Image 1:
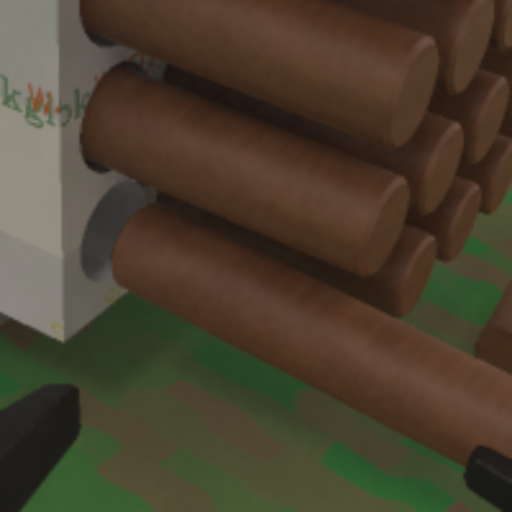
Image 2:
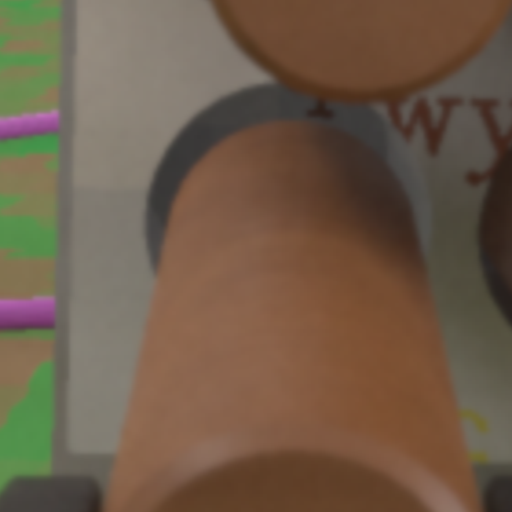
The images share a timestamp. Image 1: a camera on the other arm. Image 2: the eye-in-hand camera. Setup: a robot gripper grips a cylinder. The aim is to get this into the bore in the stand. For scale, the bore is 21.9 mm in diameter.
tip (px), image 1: [138, 243]
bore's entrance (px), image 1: [114, 231]
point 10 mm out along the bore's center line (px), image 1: [156, 249]
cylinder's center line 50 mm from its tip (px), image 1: [351, 352]
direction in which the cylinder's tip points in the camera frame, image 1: [-0.85, -0.44, 0.28]
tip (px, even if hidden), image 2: [292, 242]
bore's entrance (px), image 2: [288, 224]
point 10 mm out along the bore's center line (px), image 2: [296, 246]
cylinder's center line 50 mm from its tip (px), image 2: [292, 398]
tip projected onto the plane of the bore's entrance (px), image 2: [288, 230]
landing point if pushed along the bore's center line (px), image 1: [114, 233]

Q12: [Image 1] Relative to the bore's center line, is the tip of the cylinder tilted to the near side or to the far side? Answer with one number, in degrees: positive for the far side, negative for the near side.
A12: +2

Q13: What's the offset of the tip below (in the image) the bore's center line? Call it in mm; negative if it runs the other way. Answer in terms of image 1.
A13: 0

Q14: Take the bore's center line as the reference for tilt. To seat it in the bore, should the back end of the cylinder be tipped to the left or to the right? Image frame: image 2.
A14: right

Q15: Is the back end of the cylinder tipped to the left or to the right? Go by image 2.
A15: left
